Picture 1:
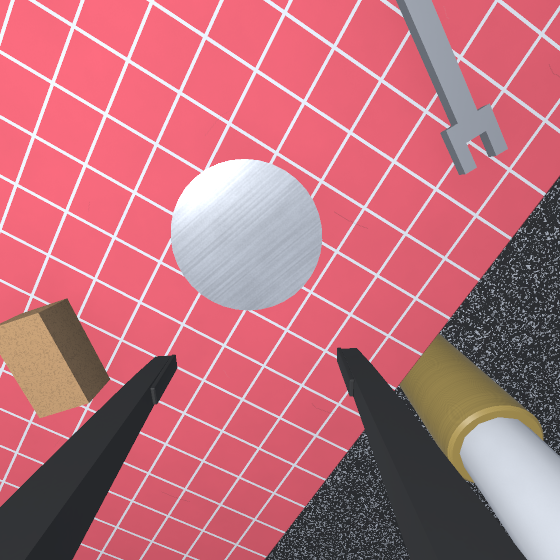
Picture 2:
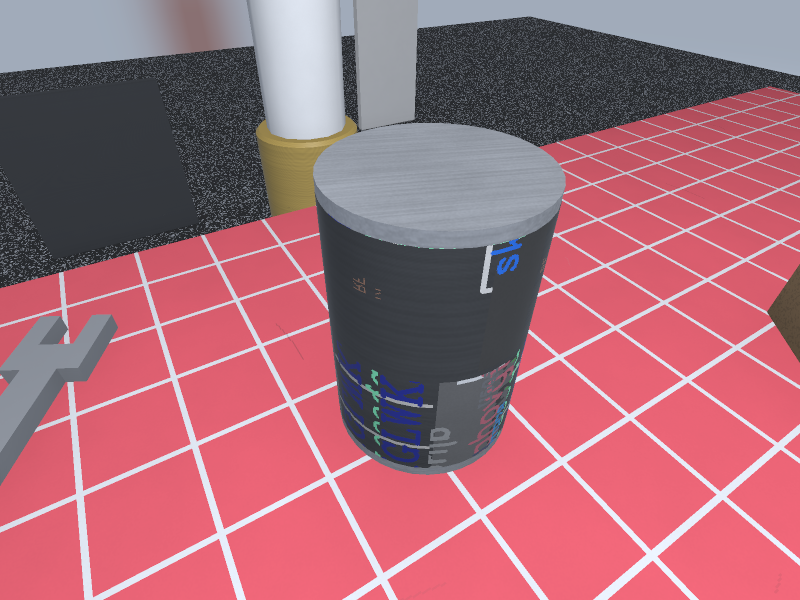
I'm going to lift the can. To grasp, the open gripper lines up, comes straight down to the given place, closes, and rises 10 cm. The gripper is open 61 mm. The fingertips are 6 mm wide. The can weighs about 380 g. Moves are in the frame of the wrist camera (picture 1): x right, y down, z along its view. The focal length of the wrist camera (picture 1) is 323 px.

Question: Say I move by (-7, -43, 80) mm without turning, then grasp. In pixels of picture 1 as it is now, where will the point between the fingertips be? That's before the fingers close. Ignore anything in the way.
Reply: (254, 259)

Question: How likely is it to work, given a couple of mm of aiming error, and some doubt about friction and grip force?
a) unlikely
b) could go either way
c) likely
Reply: a

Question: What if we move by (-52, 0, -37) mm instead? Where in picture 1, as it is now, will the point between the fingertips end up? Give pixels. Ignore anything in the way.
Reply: (50, 391)

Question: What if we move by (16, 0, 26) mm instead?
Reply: (295, 344)

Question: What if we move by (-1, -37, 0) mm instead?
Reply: (254, 261)

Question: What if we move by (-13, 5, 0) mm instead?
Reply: (223, 369)
